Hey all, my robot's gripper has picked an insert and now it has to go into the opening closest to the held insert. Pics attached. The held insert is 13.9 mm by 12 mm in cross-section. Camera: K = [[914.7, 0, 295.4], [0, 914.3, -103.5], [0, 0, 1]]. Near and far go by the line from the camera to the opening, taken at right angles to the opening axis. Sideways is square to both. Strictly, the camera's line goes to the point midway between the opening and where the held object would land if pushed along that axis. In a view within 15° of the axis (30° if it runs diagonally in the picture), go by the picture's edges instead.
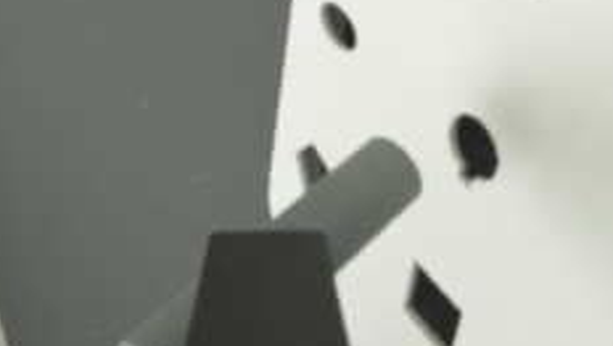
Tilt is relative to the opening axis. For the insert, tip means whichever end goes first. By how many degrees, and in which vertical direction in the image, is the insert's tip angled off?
15° up
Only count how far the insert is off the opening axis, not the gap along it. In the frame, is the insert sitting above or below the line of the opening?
Above
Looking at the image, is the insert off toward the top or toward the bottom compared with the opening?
It's off toward the top of the image.
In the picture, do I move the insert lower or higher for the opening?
Move it lower in the picture.
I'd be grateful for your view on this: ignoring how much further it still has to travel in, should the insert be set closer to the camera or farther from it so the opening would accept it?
farther
